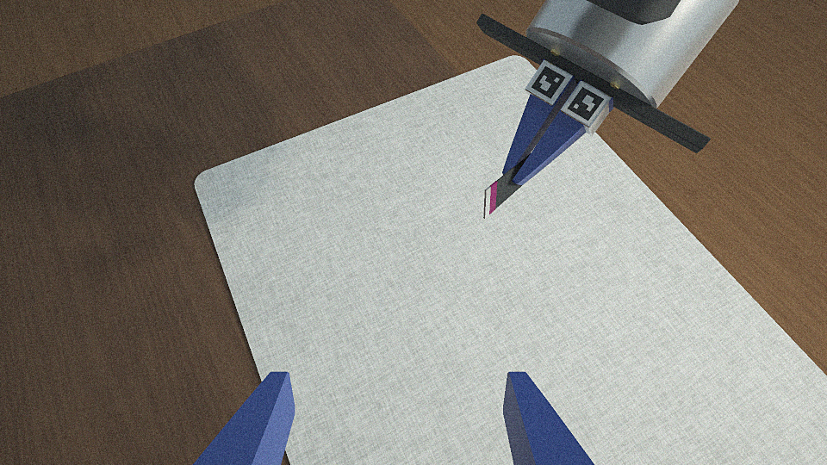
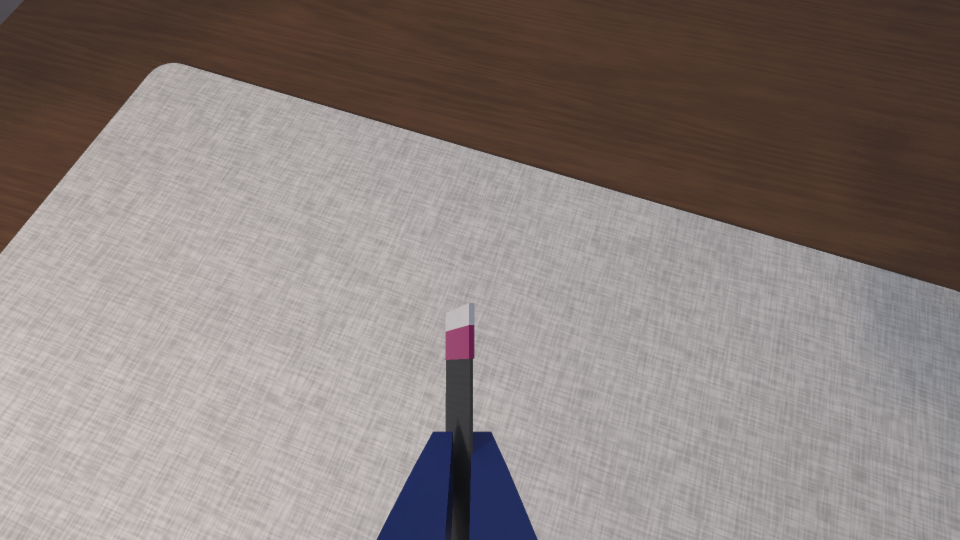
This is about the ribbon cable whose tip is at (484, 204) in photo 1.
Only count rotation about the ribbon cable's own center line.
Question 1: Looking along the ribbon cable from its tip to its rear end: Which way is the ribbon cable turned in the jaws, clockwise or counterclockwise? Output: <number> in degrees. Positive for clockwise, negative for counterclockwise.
-17

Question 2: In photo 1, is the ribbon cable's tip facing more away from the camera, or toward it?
toward

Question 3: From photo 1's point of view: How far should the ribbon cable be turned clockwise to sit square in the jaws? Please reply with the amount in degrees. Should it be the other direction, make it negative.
17
